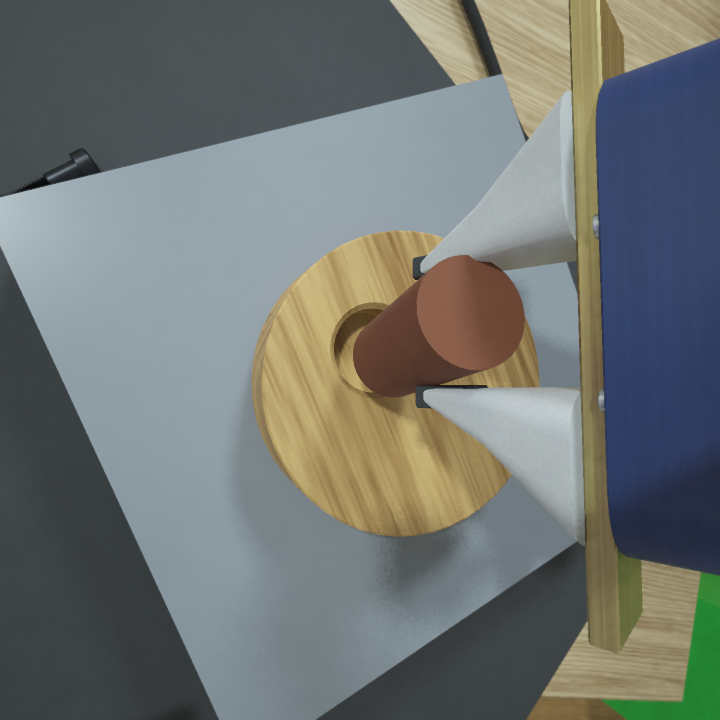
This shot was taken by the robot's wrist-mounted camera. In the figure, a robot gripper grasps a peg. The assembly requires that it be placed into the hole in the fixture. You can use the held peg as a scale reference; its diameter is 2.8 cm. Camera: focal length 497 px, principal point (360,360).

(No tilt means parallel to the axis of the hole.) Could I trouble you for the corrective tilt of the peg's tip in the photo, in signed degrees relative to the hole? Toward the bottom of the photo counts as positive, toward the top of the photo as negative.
-9.2°

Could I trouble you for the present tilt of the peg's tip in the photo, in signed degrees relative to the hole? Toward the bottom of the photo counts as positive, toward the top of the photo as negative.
+9.2°

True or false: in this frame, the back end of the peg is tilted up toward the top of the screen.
True

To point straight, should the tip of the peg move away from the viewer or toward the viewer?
toward

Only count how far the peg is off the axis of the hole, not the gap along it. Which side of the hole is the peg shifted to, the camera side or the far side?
The far side, 1 mm.

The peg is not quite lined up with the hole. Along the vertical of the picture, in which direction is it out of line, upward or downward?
Downward
